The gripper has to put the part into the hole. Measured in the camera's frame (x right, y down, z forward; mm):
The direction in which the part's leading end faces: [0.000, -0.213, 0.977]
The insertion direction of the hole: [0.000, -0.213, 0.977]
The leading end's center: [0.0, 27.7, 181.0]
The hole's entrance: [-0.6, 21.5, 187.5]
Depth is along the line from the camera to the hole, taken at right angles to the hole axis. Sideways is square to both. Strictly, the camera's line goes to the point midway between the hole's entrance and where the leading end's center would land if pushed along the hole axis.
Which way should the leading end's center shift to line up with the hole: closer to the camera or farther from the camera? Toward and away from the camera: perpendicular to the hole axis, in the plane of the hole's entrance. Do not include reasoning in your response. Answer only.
closer
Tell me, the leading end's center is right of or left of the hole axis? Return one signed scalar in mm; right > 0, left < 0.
0.6
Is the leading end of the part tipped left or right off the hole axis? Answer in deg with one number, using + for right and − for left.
0
